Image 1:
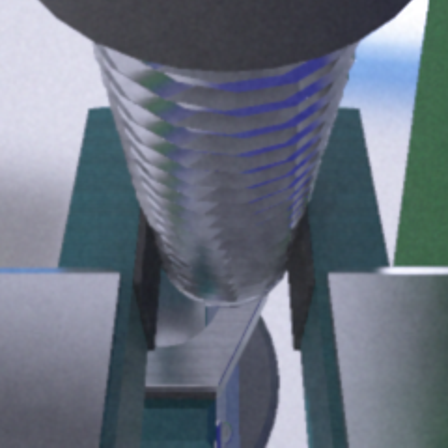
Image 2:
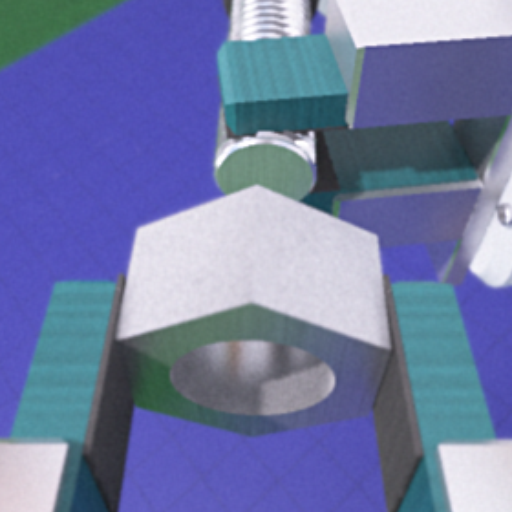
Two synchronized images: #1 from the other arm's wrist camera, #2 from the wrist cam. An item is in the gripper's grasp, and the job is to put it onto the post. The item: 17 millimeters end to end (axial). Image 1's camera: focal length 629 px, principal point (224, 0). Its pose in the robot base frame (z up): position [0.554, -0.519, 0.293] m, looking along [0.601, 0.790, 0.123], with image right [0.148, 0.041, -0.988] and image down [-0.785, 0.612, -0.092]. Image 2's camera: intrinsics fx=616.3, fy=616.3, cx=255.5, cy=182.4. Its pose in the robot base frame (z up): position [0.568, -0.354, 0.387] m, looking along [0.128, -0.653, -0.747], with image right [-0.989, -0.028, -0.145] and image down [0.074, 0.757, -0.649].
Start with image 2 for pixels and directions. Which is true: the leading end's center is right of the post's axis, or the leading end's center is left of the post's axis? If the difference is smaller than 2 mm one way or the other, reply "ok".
ok
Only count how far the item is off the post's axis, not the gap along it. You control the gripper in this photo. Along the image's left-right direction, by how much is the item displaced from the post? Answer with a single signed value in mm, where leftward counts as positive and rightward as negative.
+0.8 mm
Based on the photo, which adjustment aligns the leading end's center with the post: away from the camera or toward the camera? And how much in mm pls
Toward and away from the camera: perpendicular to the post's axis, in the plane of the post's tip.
Away, 10.1 mm
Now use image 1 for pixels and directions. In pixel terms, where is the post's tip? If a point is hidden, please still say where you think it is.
(224, 232)
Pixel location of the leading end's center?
(166, 279)
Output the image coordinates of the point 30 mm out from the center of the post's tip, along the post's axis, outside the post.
(224, 285)
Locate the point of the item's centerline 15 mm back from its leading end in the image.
(172, 298)
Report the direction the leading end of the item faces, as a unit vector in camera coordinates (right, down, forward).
[0.00, -0.61, -0.79]
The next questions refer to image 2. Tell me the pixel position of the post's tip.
(264, 178)
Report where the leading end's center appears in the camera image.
(256, 270)
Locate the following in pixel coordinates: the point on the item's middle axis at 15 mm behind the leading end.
(252, 366)
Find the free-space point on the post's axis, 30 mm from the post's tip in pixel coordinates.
(260, 318)
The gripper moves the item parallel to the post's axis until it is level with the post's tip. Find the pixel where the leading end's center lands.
(261, 138)
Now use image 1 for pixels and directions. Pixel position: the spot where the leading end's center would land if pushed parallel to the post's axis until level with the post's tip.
(151, 227)
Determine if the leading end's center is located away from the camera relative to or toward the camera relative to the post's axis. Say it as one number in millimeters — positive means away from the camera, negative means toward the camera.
2.4
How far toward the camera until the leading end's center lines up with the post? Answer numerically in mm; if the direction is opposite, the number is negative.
2.4
